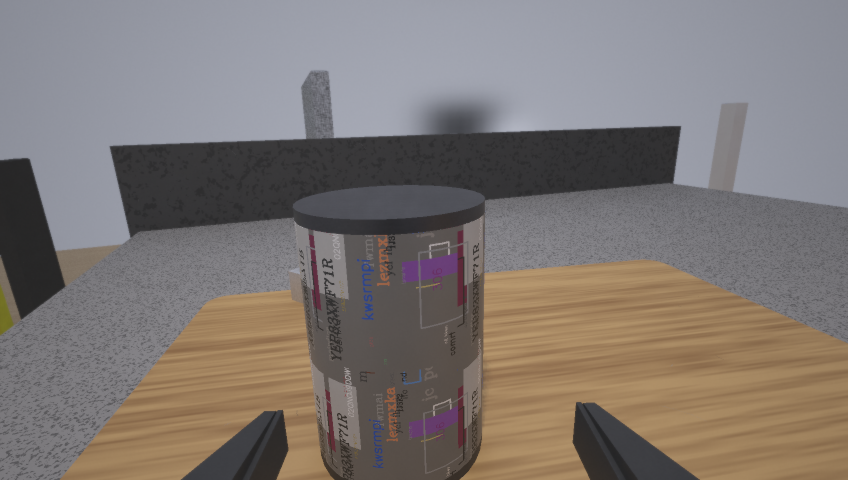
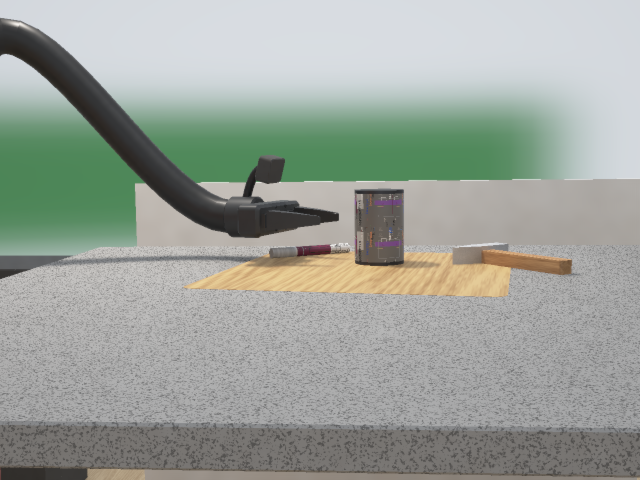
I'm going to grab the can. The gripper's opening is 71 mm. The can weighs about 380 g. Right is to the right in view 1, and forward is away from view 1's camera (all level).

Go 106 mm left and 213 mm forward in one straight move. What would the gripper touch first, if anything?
The can
